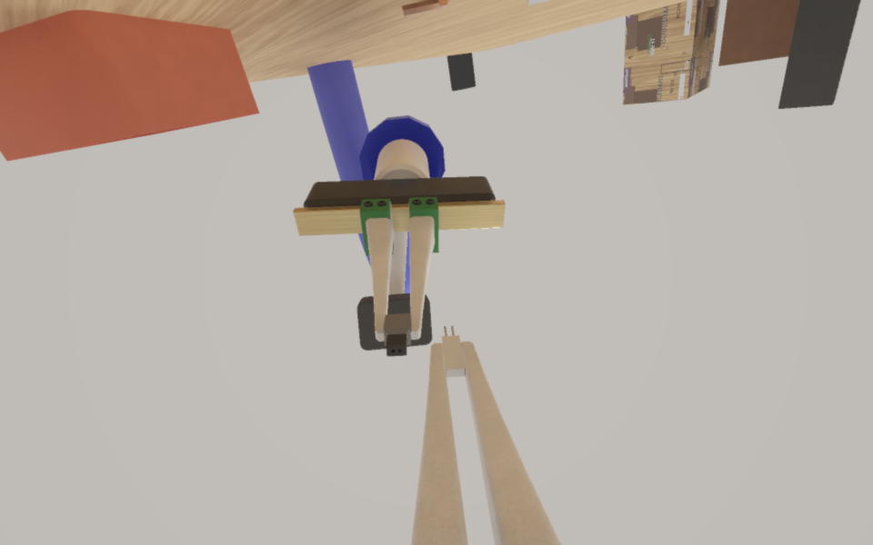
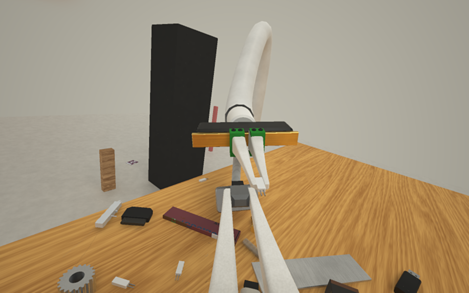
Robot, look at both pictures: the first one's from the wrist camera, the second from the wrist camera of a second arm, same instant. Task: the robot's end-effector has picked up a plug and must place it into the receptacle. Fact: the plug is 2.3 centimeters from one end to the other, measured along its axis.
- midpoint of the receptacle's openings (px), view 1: (396, 351)
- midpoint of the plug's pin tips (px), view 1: (448, 326)
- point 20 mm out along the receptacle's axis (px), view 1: (394, 385)
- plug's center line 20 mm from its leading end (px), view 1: (454, 365)
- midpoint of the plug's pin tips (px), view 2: (263, 195)
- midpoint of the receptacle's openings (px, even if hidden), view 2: (237, 184)
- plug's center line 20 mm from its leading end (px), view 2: (258, 181)
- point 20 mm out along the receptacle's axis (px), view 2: (235, 172)
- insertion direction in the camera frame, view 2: [0.07, 0.27, -0.96]
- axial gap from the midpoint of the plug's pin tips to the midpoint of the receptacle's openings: 5.7 mm
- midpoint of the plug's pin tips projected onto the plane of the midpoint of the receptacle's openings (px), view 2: (265, 199)
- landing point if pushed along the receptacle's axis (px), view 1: (447, 318)
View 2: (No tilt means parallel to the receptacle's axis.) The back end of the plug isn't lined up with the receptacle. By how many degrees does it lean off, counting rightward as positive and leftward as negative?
+2°
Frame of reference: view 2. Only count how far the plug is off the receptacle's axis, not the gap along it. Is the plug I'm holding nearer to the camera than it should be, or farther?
It's farther than it should be.
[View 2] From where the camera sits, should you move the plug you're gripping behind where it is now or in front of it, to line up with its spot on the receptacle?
In front
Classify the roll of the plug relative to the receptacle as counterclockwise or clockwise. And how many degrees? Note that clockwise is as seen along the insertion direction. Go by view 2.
Can't tell exactly from this view: somewhere between 12 deg clockwise and 20 deg counterclockwise. A closer look or another angle would help.
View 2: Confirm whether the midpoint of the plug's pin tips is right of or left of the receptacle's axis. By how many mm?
right, 15.3 mm
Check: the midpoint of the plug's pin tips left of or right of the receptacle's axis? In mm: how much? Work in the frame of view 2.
right, 15.3 mm
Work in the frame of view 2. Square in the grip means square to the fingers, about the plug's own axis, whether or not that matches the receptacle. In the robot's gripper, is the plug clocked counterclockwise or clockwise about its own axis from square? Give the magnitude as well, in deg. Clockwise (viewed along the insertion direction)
Unclear from this view: probably between 6 deg clockwise and 26 deg counterclockwise. A closer look or another angle would help.
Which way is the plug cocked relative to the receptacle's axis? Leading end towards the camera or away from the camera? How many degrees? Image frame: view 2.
away, 7 deg
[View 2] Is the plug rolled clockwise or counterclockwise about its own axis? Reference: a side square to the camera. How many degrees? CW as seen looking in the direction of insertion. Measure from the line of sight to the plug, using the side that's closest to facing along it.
Hard to tell from this view: probably between 4 deg clockwise and 49 deg counterclockwise. A closer look or another angle would help.
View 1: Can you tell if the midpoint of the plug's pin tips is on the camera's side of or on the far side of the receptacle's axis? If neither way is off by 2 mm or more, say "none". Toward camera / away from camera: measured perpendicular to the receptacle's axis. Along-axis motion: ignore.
camera's side
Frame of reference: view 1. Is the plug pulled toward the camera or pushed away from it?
pulled
